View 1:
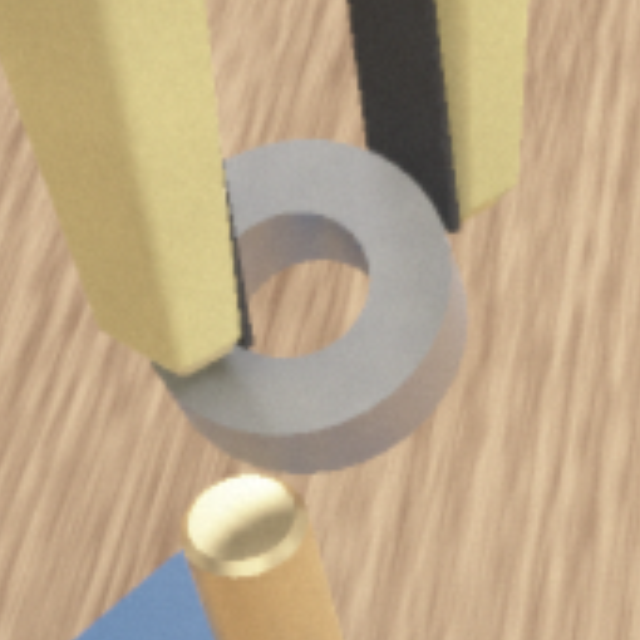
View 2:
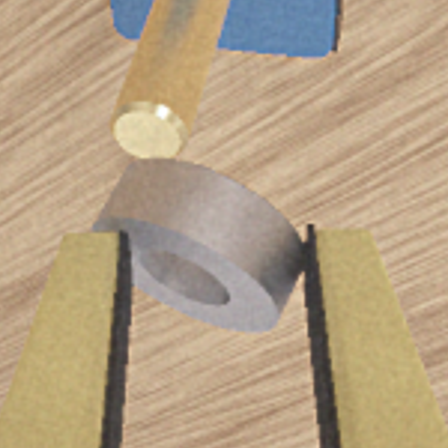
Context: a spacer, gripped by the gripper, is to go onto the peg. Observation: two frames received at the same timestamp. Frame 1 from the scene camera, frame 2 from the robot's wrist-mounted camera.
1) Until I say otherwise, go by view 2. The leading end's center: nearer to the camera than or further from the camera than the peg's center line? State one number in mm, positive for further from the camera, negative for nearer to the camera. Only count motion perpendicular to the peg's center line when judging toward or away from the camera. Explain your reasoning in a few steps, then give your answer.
View 2: leading end at [214, 218], peg at [147, 136]
View 1: leading end at [314, 330], peg at [241, 518]
Let g be the gap along the axis, d the offset away from view 2's camera, and s the offset to the right in view 2
s ≈ 10.5 mm
In view 2 it looks 6.4 mm out along the axis: 0.74 g + 0.67 d - 0.04 s = 6.4
In view 1 it looks 12.0 mm out along the axis: 0.66 g - 0.73 d + 0.19 s = 12.0
Solving: g = 11.9 mm, d = -3.0 mm
Answer: -3.0
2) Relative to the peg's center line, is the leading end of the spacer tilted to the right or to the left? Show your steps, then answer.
Leading end at [214, 218]
10 mm back along its center line: [176, 290]
If it were straight, that would be at [197, 286]
The difference has a component of 17.9 px to the left
At about 9.03 px/mm, that's 17.9 / 9.03 = 2.0 mm
Its tail end leans asin(2.0 / 10) = 12° that way, so its leading end points to the right
Answer: Right
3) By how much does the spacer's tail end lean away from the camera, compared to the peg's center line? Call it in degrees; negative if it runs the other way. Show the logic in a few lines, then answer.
If it were straight, the spacer would be seen about 51° from end-on
It's seen about 67° from end-on
Its tail end leans 67 - 51 = 16° further from the camera, so its leading end points nearer to the camera
Answer: 16
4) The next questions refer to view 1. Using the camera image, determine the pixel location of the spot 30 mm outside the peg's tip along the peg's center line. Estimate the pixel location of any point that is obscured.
[157, 243]
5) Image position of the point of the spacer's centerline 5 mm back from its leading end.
[300, 302]
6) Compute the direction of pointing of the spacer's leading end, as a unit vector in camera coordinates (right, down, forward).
[0.18, 0.33, 0.93]
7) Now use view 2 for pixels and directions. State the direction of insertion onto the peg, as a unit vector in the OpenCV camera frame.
[0.18, -0.75, 0.64]
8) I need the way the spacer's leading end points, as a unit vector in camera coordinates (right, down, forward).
[0.42, -0.81, 0.41]
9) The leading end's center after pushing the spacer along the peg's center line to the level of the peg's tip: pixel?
[233, 145]
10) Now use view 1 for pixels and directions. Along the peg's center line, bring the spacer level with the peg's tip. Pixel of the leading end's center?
[340, 432]
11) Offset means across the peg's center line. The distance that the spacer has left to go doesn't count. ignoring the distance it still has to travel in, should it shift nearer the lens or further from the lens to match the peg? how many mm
nearer the lens, 5.9 mm
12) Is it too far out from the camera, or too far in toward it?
Too far out from the camera, 5.9 mm.
